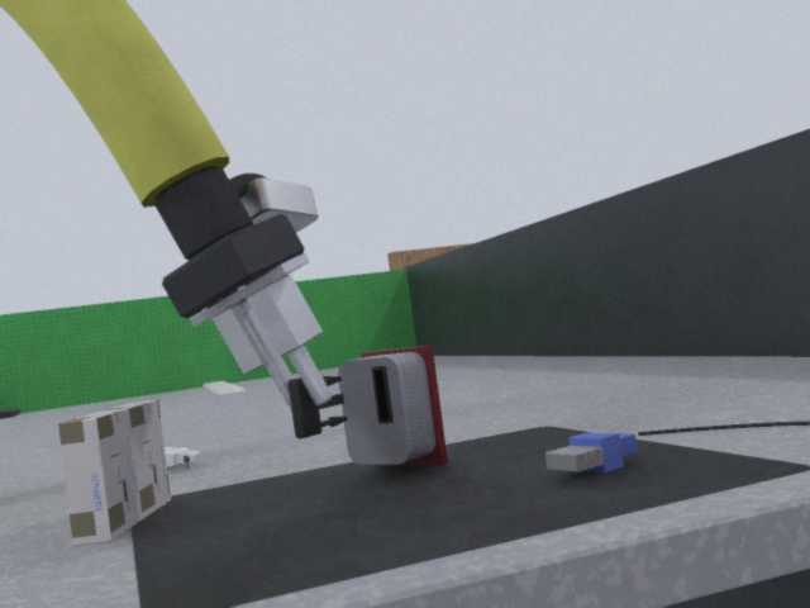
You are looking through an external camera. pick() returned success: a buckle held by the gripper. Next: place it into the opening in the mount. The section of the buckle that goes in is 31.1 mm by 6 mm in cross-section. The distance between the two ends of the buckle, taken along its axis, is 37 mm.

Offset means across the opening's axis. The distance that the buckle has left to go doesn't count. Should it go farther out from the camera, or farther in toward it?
Farther in toward the camera, 9.6 mm.
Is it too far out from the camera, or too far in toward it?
Too far out from the camera, 9.6 mm.
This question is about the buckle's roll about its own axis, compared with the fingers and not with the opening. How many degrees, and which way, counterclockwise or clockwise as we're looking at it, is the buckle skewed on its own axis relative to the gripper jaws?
14.4 degrees clockwise
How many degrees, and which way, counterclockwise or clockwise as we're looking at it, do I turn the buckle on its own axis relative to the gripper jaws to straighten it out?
14.4 degrees counterclockwise
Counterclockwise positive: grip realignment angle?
+14.4°
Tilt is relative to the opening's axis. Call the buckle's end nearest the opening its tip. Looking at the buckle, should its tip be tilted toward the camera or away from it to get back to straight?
away
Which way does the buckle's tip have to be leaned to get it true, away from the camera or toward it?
Away
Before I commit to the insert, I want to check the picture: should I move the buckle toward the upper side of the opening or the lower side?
Move it toward the lower side in the picture.
